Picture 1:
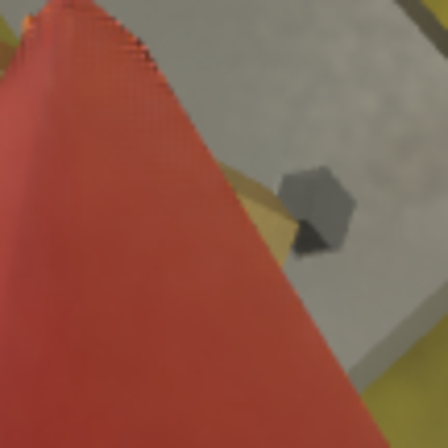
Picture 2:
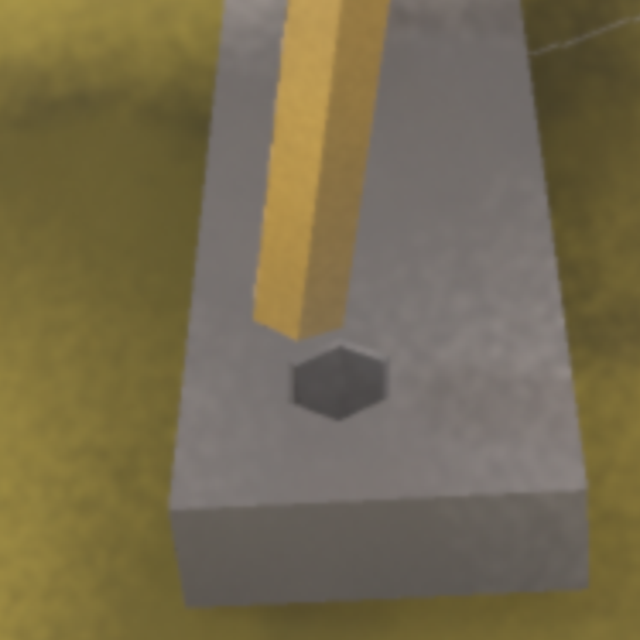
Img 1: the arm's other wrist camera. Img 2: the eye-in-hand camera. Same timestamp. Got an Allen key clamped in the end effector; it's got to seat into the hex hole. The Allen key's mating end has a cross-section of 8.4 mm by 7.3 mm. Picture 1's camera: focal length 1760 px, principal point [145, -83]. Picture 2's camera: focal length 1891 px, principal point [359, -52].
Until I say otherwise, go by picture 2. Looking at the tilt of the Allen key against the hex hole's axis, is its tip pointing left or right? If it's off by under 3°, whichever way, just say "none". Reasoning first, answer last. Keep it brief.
Tip at [298, 311]
20 mm back along its center line: [323, 111]
If it were straight, that would be at [276, 113]
The difference has a component of 46.9 px right
At about 13.04 px/mm, that's 46.9 / 13.04 = 3.6 mm
Its rear end leans asin(3.6 / 20) = 10° that way, so its tip points left
Final answer: left

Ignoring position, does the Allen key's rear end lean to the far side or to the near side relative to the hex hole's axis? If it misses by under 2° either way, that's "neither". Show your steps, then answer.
If it were straight, the Allen key would be seen about 48° from end-on
It's seen about 49° from end-on
Its rear end leans 49 - 48 = 1° to the far side, so its tip points to the near side
Final answer: neither

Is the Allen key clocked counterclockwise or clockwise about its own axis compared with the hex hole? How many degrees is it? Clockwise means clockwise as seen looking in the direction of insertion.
0°

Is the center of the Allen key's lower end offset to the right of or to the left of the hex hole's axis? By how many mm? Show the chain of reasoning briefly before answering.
Tip at [298, 311], hex hole at [339, 378]
Gap along the axis ≈ 8.3 mm
Pushed straight in, it lands at [306, 385]
Its miss has a component of 33.5 px left
Scale that way ≈ 11.85 px/mm
Offset = 33.5 / 11.85 = 2.8 mm
Final answer: 2.8 mm left
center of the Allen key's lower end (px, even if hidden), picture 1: [256, 234]
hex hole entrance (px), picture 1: [309, 210]
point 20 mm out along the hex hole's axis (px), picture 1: [216, 205]
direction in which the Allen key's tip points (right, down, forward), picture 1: [0.36, 0.30, 0.88]
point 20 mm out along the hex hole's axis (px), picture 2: [321, 192]
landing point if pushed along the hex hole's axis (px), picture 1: [293, 234]

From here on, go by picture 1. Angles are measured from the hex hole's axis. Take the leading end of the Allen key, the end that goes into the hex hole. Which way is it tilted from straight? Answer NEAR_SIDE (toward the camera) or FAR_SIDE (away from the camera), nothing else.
FAR_SIDE

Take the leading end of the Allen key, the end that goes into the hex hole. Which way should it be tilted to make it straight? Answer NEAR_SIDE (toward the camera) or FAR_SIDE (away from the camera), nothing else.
NEAR_SIDE

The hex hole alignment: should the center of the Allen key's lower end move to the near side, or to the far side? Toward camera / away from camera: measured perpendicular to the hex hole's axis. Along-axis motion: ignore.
near side

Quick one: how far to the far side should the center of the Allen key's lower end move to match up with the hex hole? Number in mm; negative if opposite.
-1.6
